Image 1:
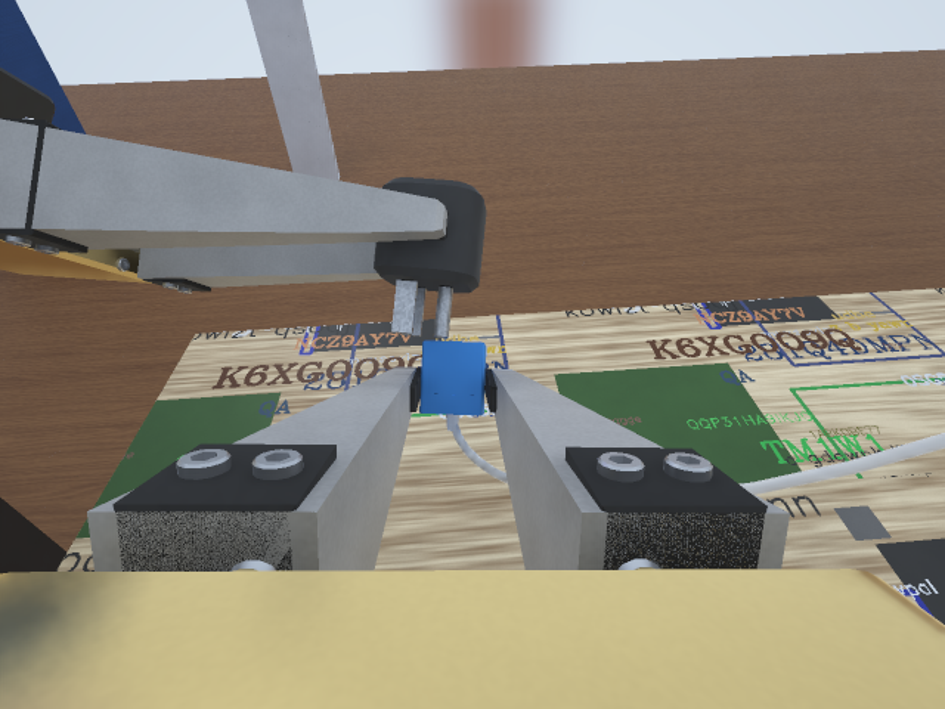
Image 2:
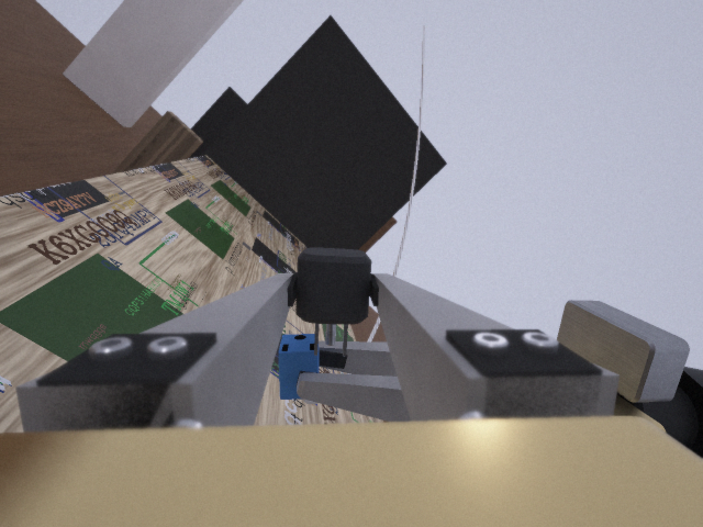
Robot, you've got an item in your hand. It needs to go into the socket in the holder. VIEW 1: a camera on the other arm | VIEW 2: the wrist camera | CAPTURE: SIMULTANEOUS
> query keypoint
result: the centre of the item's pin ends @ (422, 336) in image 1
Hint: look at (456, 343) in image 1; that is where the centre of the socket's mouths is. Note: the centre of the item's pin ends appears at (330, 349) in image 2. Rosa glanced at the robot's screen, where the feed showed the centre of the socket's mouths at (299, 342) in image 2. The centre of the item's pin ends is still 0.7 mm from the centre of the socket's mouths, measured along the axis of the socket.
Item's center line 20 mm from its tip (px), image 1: (429, 273)
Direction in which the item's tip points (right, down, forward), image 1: [-0.10, 0.99, 0.00]
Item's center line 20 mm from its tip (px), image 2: (332, 307)
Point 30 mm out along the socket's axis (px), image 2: (298, 282)
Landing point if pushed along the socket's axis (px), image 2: (330, 350)
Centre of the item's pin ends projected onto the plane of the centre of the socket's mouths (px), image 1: (422, 338)
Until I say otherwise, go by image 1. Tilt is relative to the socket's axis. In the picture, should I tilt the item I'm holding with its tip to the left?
No
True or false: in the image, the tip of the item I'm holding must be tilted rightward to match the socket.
True
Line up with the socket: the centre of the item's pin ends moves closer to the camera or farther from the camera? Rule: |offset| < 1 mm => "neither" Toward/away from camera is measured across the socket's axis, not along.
Farther
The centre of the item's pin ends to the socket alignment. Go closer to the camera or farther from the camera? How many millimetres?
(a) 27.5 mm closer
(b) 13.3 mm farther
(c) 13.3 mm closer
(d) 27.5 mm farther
b
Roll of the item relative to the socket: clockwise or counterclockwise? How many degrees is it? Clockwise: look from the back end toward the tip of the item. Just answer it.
2° clockwise
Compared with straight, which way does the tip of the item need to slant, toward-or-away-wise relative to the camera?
Toward the camera
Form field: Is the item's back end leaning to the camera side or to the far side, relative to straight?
The back end leans 3° to the camera side.
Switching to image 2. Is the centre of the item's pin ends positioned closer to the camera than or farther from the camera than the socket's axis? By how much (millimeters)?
9.6 mm closer
